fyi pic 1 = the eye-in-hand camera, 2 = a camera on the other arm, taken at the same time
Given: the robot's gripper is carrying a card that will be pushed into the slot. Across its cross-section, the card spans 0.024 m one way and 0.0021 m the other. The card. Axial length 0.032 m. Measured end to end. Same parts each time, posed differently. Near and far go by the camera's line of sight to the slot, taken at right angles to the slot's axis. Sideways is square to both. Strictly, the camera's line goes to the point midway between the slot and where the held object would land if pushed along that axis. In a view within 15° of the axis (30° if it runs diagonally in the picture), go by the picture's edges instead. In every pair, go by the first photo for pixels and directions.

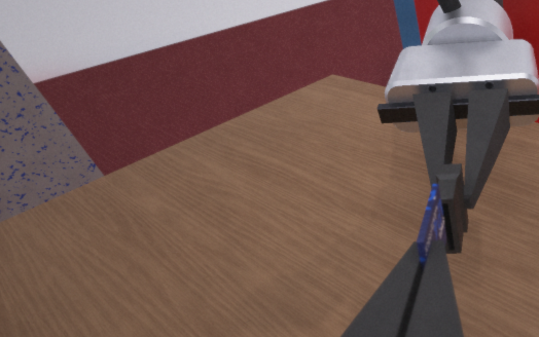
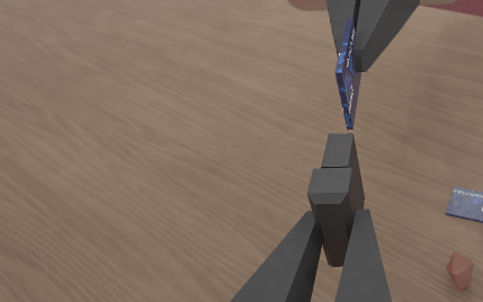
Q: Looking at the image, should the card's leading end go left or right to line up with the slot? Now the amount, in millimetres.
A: 4.3 mm right

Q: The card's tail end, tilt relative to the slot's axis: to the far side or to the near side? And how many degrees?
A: 3° to the near side

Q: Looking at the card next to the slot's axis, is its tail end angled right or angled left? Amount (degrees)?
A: 1° left

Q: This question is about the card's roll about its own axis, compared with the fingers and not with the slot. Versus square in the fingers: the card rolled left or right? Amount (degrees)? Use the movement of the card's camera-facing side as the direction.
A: 0°

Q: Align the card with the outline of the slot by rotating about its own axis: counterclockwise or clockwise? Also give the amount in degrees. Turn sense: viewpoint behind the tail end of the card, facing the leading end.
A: 0°
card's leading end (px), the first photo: (440, 211)

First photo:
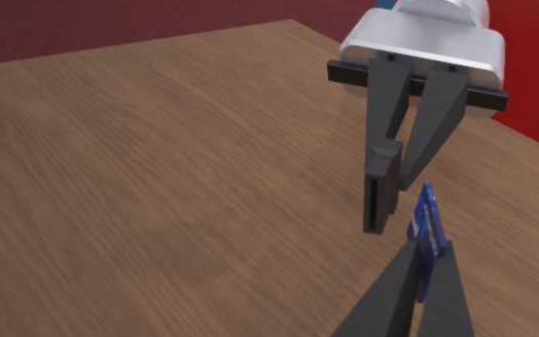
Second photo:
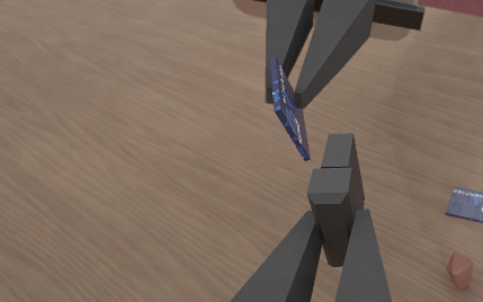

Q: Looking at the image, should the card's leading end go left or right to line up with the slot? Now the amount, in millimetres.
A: 15.5 mm left

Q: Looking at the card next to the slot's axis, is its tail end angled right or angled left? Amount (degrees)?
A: 17° right

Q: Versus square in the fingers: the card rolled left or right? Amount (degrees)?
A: 26° right

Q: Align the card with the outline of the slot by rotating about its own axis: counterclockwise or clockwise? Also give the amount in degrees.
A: 11° counterclockwise
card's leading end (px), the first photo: (417, 207)

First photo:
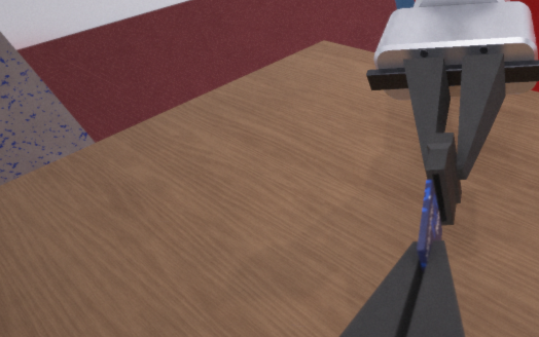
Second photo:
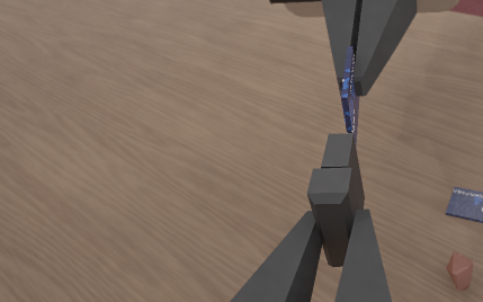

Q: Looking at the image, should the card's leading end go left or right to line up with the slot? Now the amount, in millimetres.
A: 1.5 mm right

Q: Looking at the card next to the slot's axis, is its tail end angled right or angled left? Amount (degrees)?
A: 4° right

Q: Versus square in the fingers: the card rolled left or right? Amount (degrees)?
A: 1° left

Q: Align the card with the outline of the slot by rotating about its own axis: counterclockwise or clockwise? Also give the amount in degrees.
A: 1° clockwise
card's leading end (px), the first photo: (434, 205)

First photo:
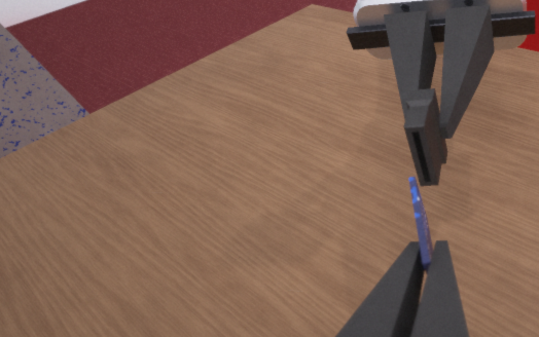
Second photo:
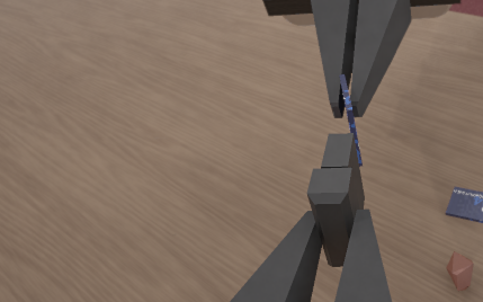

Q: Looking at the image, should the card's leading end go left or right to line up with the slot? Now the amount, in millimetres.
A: 1.6 mm left

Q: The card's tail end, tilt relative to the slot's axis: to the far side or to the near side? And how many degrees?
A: 5° to the far side

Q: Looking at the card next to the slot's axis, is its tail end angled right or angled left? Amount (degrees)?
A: 17° right

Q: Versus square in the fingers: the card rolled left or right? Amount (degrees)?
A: 1° right

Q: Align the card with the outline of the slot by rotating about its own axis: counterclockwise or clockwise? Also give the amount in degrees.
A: 2° counterclockwise
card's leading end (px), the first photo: (418, 197)

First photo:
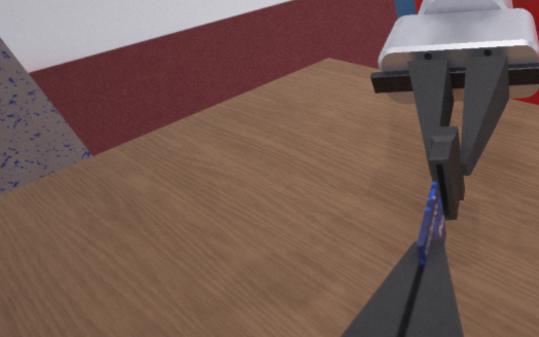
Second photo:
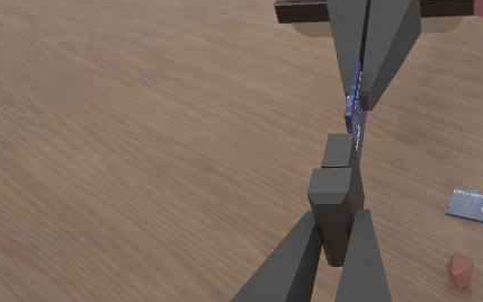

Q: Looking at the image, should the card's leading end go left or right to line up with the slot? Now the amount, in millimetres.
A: 0.0 mm

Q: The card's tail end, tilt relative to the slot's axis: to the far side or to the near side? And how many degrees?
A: 0°

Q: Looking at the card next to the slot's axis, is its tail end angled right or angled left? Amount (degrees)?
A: 0°

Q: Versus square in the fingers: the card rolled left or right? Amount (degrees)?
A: 0°

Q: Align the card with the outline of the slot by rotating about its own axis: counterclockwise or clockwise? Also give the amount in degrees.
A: 0°
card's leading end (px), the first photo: (439, 208)
